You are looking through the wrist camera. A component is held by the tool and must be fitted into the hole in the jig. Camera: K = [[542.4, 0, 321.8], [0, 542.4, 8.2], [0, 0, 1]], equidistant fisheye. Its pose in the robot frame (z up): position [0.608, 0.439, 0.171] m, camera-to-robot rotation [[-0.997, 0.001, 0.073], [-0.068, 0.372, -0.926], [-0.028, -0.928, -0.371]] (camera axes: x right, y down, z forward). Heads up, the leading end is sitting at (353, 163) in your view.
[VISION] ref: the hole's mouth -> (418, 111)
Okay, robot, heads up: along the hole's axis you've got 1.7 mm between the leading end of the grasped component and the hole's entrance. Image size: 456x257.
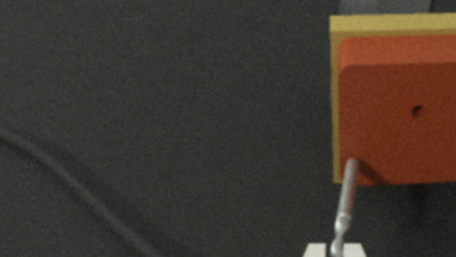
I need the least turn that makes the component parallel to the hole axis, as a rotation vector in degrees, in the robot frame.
[-3, 0, 7]
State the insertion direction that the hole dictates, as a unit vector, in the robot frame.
[0.05, -1.00, 0.00]
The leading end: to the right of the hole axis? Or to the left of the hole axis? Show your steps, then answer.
Leading end at (353, 163), hole at (418, 111)
Gap along the axis ≈ 1.7 mm
Pushed straight in, it lands at (352, 159)
Its miss has a component of 71.9 px left
Scale that way ≈ 3.49 px/mm
Offset = 71.9 / 3.49 = 20.6 mm
Final answer: Left
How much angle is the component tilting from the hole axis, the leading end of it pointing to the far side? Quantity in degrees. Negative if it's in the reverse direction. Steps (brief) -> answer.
Leading end at (353, 163)
30 mm back along its center line: (342, 230)
If it were straight, that would be at (356, 236)
The difference has a component of 6.5 px to the near side
At about 2.79 px/mm, that's 6.5 / 2.79 = 2.3 mm
Its rear end leans asin(2.3 / 30) = 4° that way, so its leading end points to the far side
Final answer: 4
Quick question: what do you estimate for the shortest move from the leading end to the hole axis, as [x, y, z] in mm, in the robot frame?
[-18.4, -1.0, 16.3]
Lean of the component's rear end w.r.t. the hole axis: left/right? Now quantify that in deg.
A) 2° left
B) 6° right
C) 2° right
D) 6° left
D
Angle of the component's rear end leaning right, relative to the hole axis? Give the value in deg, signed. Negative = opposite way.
-6
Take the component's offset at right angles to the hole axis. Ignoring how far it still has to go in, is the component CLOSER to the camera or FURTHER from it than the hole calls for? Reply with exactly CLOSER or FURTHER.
FURTHER
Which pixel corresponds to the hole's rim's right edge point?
(425, 110)
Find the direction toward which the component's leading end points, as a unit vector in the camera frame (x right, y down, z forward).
[0.14, -0.31, 0.94]
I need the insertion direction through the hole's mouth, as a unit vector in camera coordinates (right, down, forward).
[0.01, -0.37, 0.93]
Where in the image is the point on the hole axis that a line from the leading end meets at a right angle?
(419, 114)
